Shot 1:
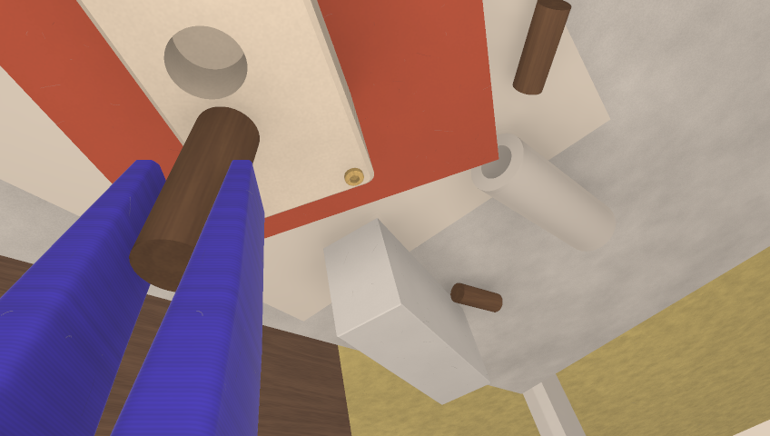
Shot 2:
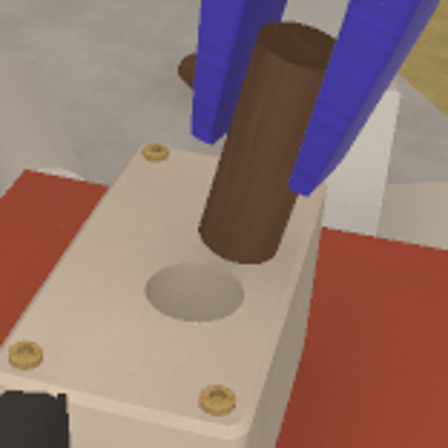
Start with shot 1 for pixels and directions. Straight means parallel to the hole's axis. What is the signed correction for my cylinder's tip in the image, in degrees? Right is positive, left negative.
-11°
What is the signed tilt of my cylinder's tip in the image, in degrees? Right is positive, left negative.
11°
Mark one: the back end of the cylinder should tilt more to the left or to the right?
right
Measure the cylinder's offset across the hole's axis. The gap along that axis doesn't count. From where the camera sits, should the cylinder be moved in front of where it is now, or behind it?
in front
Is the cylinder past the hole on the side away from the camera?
Yes
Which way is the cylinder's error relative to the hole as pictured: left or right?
Right
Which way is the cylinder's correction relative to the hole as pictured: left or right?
Left
